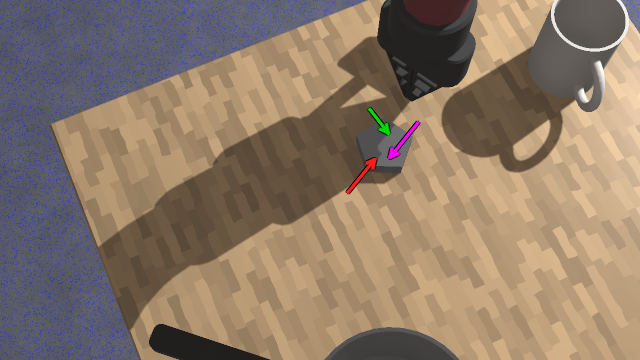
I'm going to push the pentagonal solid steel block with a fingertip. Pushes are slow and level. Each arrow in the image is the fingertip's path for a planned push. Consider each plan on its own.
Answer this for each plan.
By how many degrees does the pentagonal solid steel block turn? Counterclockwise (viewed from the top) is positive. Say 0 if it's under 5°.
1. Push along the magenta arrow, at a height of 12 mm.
-30
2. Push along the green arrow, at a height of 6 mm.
-19
